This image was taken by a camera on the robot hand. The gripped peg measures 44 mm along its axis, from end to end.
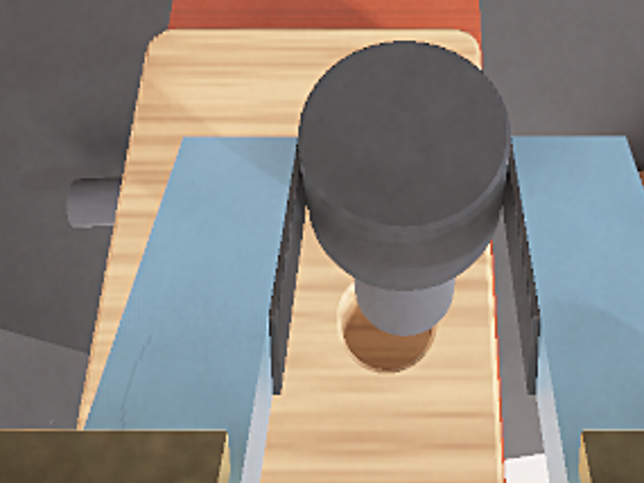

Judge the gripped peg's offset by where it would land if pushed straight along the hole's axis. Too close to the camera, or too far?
Too close.
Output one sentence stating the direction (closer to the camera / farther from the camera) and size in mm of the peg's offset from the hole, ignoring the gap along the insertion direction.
The peg is 1 mm closer to the camera.
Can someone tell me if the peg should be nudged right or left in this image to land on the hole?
It should be nudged left.
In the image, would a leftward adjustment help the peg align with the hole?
Yes
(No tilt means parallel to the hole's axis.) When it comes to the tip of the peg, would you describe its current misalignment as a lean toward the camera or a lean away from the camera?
Toward
